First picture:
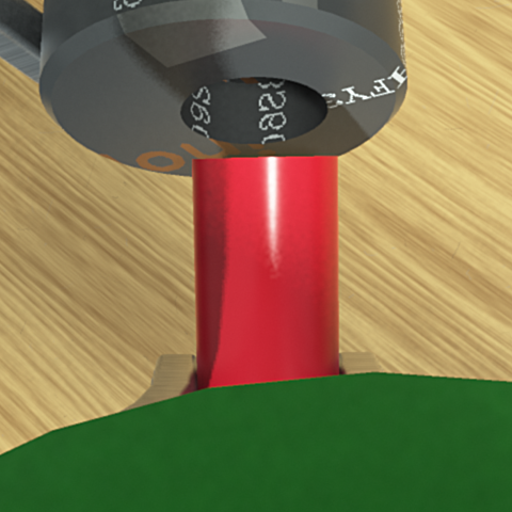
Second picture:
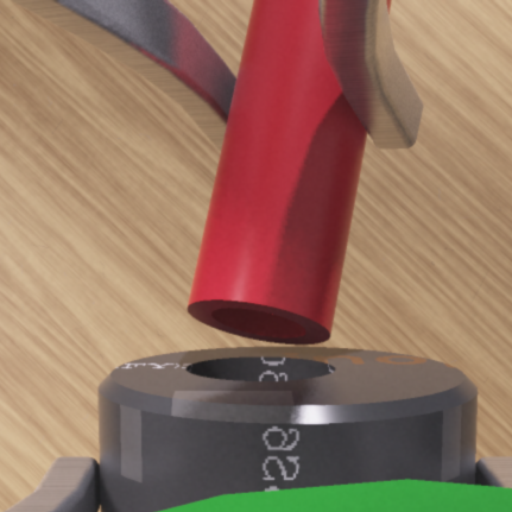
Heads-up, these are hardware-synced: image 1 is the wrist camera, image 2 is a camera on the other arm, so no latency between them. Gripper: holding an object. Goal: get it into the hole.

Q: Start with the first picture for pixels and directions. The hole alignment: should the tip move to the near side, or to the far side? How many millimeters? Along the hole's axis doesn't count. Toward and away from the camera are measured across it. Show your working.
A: The first picture: tip at (264, 157), hole at (254, 112)
The second picture: tip at (258, 323), hole at (260, 368)
Let g be the gap along the axis, d the offset away from the first picture's camera, and s the offset to the right in the first picture
s ≈ 1.6 mm
In the first picture it looks 7.4 mm out along the axis: 0.89 g + 0.45 d = 7.4
In the second picture it looks -0.3 mm across the axis (right is positive): 0.44 d - 0.9 s = -0.3
Solving: g = 7.0 mm, d = 2.6 mm
So: Near side, 2.6 mm
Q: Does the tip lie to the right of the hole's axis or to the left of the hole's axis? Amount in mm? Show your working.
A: Tip at (264, 157), hole at (254, 112)
Gap along the axis ≈ 7.1 mm
Pushed straight in, it lands at (263, 119)
Its miss has a component of 9.4 px right
Scale that way ≈ 5.92 px/mm
Offset = 9.4 / 5.92 = 1.6 mm
So: Right, 1.6 mm
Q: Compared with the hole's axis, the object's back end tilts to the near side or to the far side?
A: Far side
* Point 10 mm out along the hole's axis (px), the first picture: (255, 167)
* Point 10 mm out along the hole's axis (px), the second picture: (260, 308)
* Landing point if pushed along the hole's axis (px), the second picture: (258, 365)
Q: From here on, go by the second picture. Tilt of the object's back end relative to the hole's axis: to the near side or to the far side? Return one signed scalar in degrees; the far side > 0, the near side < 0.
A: 21
